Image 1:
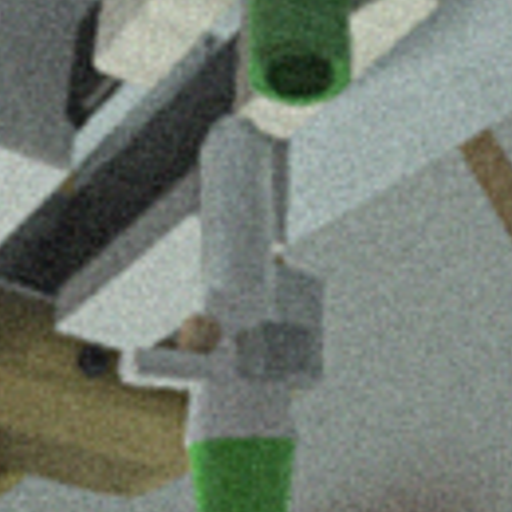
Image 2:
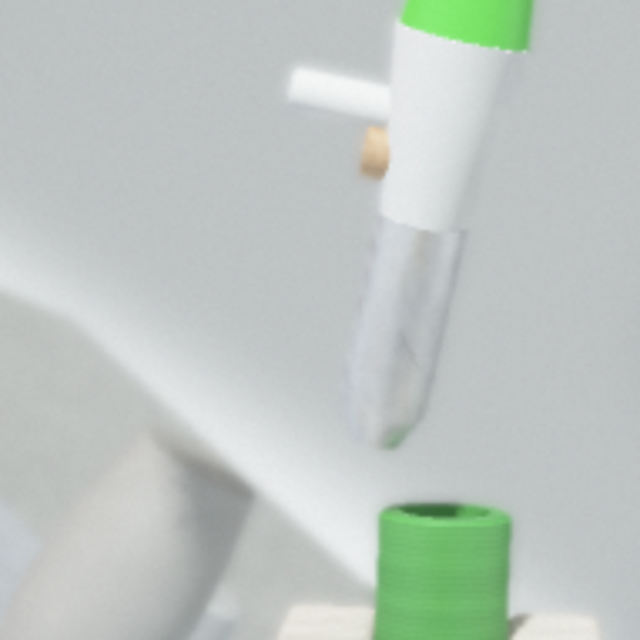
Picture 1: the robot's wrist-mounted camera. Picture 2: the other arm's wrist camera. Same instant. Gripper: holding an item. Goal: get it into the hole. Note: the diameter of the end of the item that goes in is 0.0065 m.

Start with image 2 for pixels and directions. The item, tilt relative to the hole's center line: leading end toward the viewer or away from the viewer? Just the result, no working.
away

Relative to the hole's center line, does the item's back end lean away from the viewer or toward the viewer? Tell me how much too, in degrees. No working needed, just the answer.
toward, 13°

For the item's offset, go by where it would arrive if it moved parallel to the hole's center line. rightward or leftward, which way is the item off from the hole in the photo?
leftward

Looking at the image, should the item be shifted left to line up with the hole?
No

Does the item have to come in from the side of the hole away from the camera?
No

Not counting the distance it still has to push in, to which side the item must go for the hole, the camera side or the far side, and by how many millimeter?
To the far side, 3 mm.

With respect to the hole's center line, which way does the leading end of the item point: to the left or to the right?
left

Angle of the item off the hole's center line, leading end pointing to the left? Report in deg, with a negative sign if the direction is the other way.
10

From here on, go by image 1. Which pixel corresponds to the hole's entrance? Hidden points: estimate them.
[300, 76]

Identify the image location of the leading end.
[234, 122]

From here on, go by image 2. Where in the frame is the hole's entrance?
[445, 510]

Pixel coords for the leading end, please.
[375, 440]

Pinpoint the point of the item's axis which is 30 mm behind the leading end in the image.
[463, 37]

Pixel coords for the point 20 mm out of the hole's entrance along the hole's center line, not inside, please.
[455, 243]

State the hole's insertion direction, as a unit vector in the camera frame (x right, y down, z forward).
[-0.04, 0.99, 0.12]

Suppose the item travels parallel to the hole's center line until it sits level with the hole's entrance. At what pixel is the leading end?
[372, 514]

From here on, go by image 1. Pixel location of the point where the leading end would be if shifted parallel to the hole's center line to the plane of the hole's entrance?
[236, 76]

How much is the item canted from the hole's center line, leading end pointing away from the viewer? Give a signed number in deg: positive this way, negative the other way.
-16

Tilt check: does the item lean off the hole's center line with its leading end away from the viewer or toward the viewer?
toward

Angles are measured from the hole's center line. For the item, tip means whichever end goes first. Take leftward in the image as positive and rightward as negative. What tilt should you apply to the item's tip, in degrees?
-3°
